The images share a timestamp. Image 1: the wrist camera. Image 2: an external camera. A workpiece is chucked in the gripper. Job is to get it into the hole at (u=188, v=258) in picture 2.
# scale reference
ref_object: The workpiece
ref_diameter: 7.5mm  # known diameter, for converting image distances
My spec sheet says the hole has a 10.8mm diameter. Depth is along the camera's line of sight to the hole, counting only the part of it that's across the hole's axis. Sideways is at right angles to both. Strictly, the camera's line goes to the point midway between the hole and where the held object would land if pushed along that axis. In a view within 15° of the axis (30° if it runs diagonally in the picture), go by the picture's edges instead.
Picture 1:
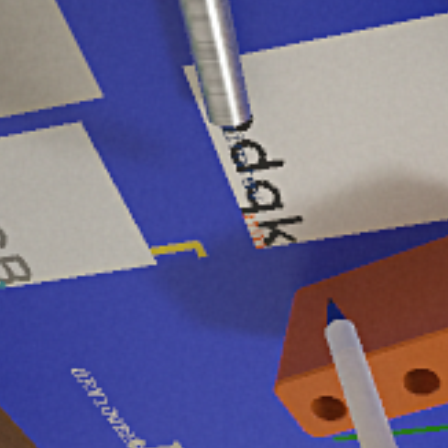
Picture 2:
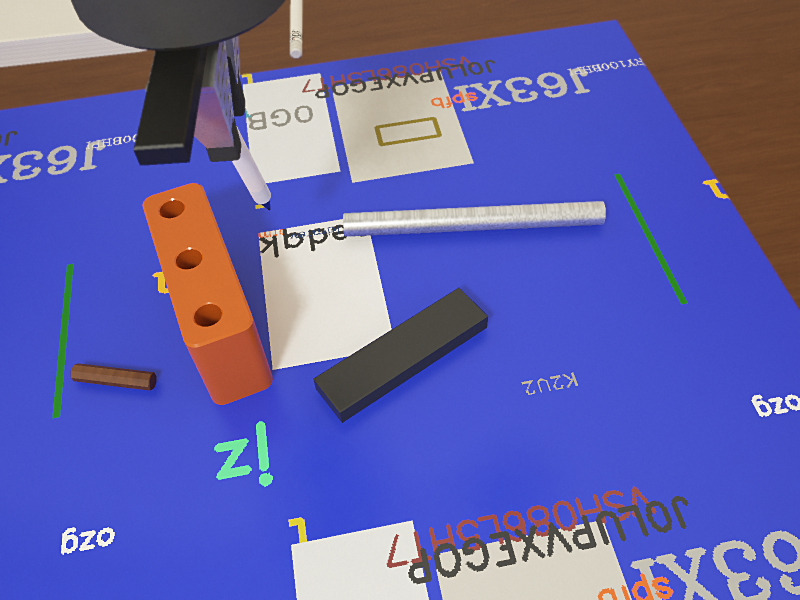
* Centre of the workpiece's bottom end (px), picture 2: (269, 209)

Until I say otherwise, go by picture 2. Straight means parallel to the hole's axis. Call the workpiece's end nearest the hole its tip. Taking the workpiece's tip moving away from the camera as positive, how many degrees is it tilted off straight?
16°

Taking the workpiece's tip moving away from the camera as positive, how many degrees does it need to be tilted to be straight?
-16°

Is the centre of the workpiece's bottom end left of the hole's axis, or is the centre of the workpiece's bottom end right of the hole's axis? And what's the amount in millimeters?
Right, 38.0 mm

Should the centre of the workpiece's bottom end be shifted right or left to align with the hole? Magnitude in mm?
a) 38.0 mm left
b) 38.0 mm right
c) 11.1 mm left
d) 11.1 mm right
a
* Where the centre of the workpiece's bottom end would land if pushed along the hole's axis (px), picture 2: (270, 213)
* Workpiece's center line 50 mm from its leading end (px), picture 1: (376, 440)
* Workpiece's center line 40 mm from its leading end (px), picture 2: (244, 163)
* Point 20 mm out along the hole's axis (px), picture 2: (175, 225)
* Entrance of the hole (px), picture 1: (421, 383)

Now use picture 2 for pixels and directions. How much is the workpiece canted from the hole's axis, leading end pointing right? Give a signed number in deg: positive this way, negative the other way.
8
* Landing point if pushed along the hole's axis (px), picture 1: (330, 293)
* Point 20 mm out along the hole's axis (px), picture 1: (419, 432)
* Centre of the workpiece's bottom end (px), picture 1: (329, 298)

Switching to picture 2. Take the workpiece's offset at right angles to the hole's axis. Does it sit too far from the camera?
Yes.
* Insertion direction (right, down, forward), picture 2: [0.04, 0.59, 0.80]
